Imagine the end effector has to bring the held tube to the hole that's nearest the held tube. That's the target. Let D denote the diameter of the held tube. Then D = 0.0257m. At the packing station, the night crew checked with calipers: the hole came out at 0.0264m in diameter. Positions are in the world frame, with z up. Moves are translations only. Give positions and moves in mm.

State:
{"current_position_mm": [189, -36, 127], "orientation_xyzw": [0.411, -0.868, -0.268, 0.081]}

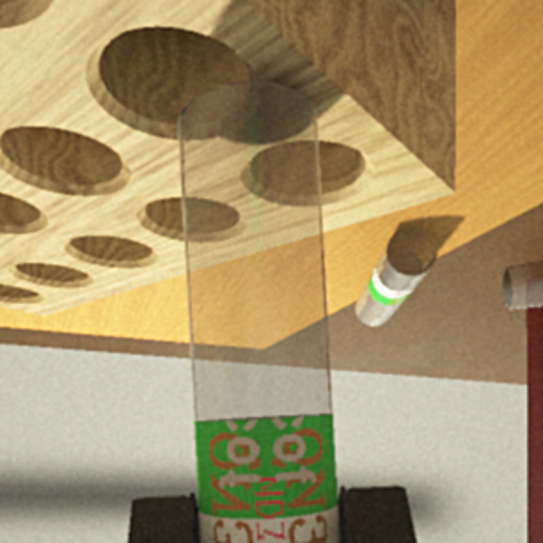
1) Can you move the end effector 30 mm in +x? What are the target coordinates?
[219, -36, 127]
